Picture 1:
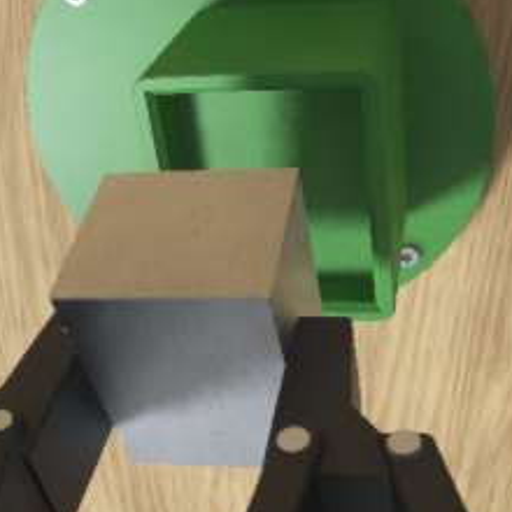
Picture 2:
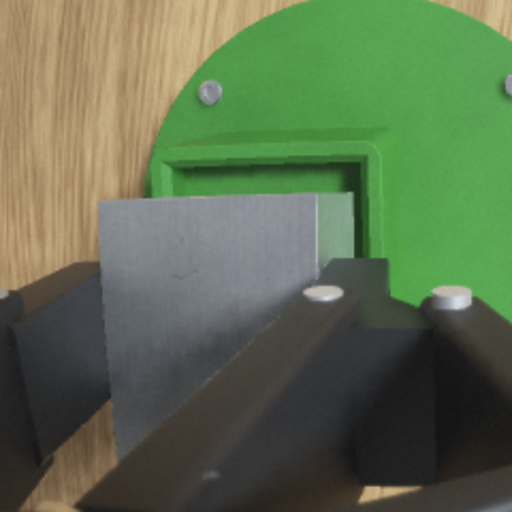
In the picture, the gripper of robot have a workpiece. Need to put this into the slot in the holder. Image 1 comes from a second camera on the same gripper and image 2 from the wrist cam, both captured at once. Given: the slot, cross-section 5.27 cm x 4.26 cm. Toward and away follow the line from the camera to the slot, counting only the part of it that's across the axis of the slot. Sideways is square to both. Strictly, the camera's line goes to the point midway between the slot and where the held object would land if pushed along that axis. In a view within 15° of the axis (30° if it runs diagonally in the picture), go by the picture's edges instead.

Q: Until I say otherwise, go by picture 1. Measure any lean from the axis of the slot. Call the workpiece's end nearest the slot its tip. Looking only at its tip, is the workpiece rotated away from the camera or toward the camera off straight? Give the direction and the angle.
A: Toward the camera, 7.1°
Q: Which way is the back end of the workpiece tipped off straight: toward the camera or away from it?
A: The back end is tipped away from the camera.
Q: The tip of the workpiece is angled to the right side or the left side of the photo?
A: It is angled to the left side.
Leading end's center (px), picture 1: (223, 265)
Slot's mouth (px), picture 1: (268, 208)
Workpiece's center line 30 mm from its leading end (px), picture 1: (191, 388)
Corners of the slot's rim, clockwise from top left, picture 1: (153, 98), (359, 92), (375, 306), (196, 304)
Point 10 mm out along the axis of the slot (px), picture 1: (258, 234)
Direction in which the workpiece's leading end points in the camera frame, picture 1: [-0.02, -0.68, 0.74]
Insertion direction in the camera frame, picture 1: [0.00, -0.56, 0.83]
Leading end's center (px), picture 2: (263, 315)
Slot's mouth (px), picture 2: (267, 285)
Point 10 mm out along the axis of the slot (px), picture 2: (255, 298)
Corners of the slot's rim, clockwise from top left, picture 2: (168, 168), (359, 162), (368, 398), (190, 394)
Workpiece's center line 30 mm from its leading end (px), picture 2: (209, 347)
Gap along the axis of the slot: 20.9 mm
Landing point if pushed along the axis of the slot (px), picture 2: (288, 286)
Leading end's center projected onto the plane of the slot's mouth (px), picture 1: (247, 207)
